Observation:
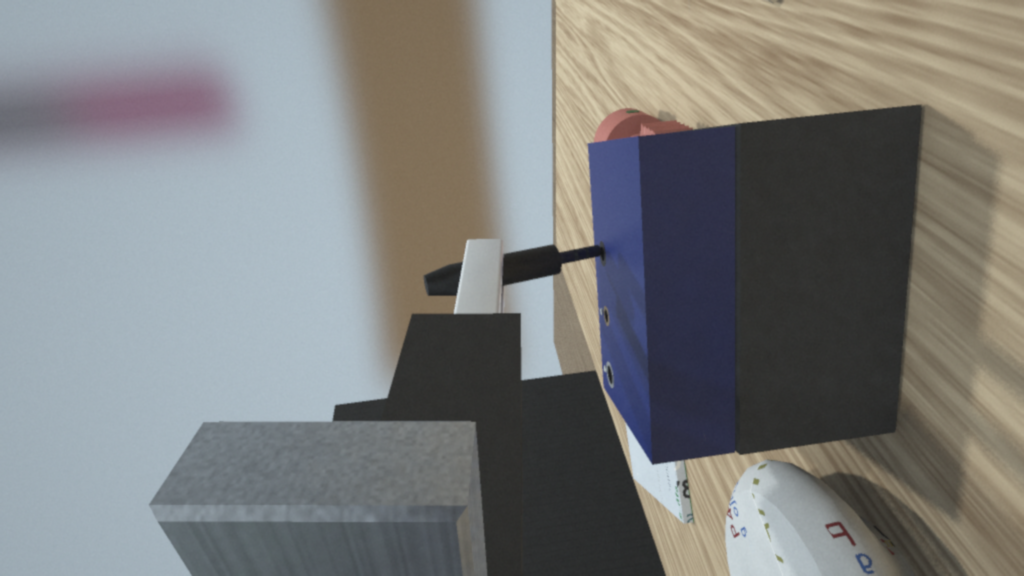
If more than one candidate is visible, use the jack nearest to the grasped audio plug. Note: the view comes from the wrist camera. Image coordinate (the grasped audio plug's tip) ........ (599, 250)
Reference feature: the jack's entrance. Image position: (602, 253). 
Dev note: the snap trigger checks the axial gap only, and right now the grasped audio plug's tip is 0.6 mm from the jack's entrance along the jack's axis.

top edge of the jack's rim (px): (601, 246)
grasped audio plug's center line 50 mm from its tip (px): (429, 284)
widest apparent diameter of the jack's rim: 15 px
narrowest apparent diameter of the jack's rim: 4 px
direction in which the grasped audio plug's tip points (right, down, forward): [0.94, -0.20, 0.28]
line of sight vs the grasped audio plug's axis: 64°
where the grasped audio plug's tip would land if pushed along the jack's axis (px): (601, 250)

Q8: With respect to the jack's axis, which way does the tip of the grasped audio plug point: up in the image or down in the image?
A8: up

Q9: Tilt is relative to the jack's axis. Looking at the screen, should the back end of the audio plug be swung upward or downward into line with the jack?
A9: upward

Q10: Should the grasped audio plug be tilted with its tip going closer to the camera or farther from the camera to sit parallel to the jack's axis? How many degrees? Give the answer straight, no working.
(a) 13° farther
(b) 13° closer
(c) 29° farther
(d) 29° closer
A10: b

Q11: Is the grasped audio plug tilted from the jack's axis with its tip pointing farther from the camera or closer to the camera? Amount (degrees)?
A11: farther, 13°
